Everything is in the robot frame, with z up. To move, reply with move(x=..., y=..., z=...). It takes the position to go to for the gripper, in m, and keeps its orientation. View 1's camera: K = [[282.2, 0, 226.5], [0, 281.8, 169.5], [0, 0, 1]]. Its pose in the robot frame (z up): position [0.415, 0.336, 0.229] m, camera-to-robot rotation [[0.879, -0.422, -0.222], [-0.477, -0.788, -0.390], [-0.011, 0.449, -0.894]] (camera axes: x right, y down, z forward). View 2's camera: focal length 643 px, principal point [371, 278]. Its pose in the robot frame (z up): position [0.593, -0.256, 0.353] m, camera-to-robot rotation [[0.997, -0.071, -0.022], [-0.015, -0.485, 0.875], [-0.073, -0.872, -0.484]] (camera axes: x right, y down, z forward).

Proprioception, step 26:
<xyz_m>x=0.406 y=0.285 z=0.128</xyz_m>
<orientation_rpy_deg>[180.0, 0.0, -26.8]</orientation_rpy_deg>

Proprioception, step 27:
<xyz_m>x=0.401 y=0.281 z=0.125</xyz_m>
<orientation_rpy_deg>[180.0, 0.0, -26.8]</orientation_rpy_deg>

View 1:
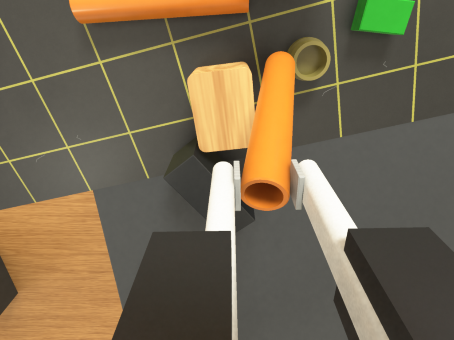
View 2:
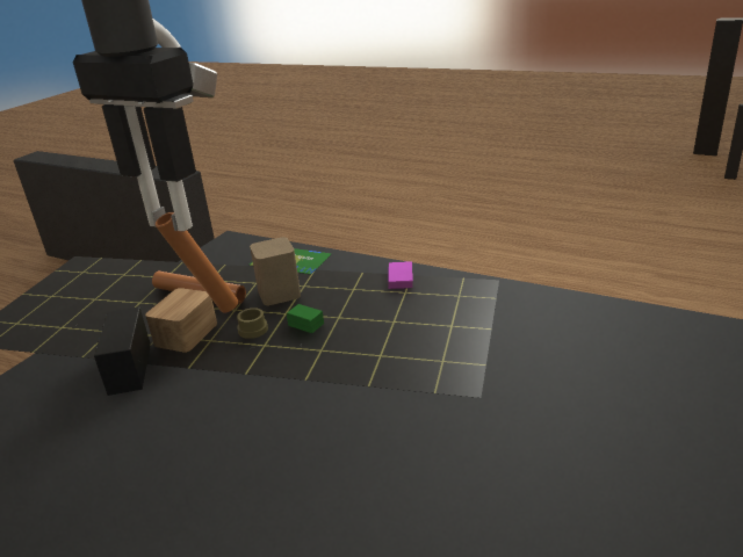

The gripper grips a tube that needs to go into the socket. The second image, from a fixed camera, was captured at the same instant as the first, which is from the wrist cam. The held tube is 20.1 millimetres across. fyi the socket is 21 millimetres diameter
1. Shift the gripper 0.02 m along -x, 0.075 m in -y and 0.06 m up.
move(x=0.381, y=0.206, z=0.185)
